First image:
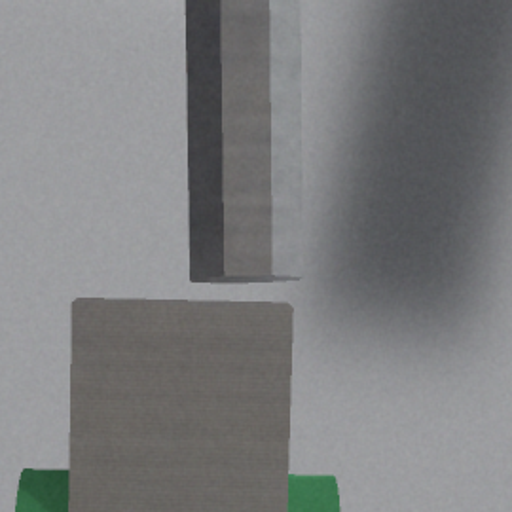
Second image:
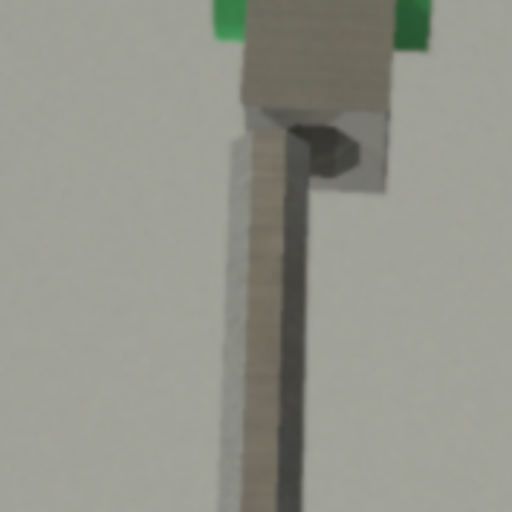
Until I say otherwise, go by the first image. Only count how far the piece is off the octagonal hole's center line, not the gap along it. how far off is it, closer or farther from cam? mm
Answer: closer, 2.0 mm

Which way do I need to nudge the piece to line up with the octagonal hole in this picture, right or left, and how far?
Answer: Left, 4.8 mm

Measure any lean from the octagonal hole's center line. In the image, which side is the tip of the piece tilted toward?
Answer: Right
